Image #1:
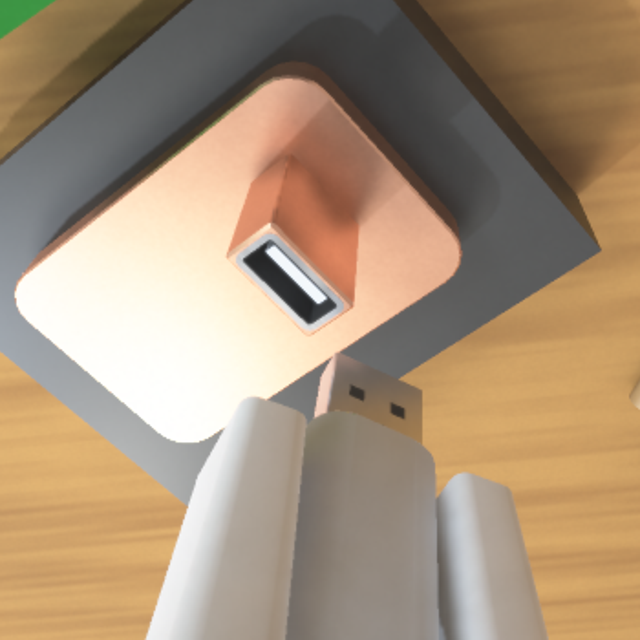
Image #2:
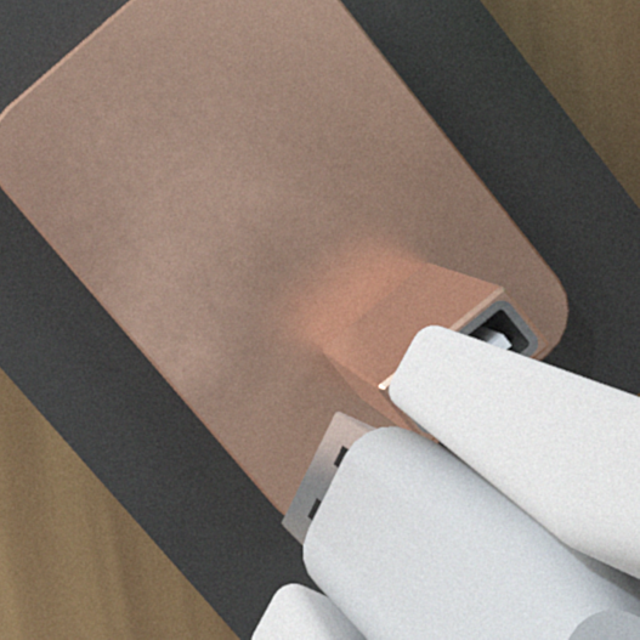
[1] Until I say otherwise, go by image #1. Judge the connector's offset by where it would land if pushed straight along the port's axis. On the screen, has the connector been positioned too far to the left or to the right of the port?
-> It has been positioned too far to the right.
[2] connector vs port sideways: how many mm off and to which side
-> 11.1 mm, right
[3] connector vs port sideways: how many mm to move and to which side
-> 11.1 mm, left
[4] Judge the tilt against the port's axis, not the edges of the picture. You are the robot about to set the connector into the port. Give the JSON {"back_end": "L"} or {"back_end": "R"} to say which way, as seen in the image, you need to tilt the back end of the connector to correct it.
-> {"back_end": "R"}
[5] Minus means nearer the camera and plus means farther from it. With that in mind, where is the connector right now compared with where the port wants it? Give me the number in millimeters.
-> +12.3 mm
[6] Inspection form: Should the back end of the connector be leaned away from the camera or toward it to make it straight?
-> The back end should be leaned 2° away from the camera.
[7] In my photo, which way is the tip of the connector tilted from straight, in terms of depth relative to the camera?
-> Away from the camera
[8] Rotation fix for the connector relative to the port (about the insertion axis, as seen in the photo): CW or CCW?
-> CW
